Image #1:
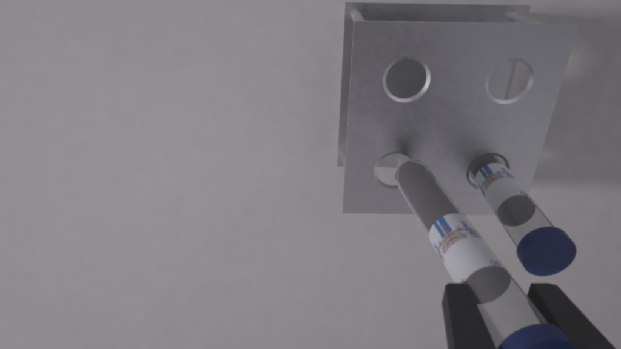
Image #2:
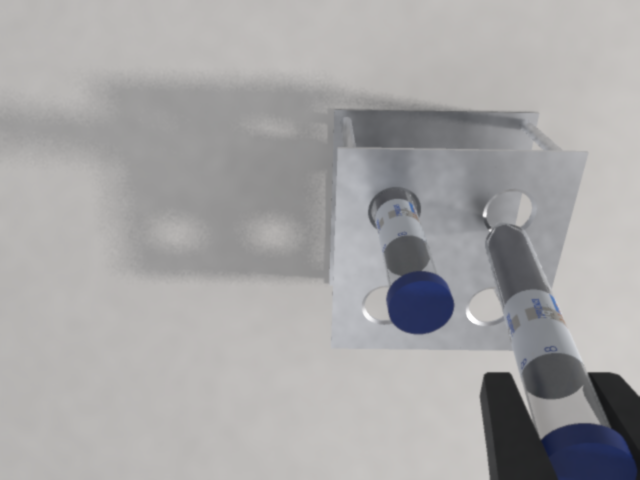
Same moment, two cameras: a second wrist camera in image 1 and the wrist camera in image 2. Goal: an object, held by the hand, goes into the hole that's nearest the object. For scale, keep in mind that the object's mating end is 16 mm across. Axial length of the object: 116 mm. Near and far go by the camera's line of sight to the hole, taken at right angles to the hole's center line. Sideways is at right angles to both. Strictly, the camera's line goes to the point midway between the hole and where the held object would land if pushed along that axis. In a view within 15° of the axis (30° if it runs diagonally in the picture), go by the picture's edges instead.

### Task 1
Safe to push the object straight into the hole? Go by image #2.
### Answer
No. Tilt the object's tail end 6° right and 5° farther from the camera, pivoting on its tip. Shift the object 0.0056 m right and 0.0026 m closer to the camera. Then guide it straight in.
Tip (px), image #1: (402, 161)
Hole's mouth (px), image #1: (395, 170)
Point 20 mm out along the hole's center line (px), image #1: (402, 191)
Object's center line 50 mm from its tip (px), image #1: (442, 220)
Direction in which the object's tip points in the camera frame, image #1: [-0.13, -0.48, 0.87]
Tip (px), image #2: (500, 225)
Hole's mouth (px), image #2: (509, 213)
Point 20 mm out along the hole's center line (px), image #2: (526, 237)
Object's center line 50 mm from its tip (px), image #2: (525, 297)
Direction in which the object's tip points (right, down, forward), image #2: [0.13, -0.48, 0.87]
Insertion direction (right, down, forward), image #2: [0.00, -0.49, 0.87]
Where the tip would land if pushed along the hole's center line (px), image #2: (500, 225)
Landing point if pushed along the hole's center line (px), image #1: (402, 160)
